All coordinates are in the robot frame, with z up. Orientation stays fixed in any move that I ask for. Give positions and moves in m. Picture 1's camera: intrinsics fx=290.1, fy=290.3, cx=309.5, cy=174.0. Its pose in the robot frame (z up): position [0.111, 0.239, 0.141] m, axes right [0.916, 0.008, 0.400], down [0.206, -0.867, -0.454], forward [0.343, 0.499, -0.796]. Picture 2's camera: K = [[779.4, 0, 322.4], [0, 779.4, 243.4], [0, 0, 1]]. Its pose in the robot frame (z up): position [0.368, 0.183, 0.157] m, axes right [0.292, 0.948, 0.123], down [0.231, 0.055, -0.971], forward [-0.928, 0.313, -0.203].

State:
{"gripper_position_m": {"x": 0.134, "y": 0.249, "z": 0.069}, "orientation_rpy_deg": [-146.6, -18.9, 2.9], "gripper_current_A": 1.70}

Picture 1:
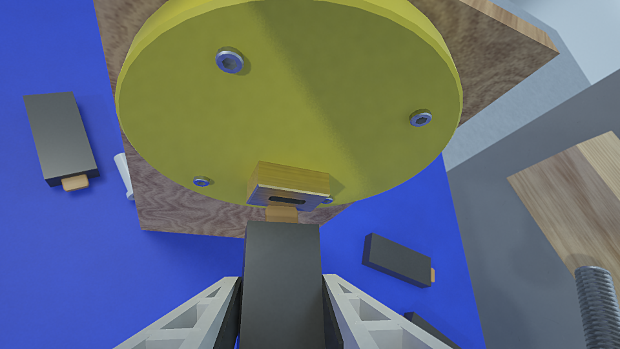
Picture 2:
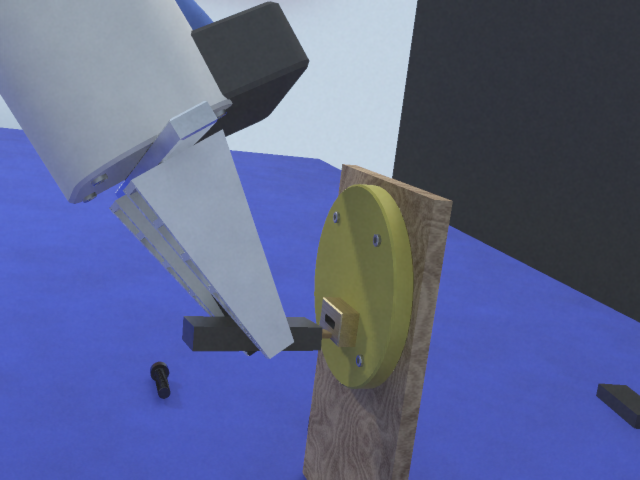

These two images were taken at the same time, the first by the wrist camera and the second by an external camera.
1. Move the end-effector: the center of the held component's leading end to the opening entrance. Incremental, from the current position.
{"x": 0.000, "y": 0.000, "z": 0.004}
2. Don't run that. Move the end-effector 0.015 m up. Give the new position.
{"x": 0.134, "y": 0.249, "z": 0.084}
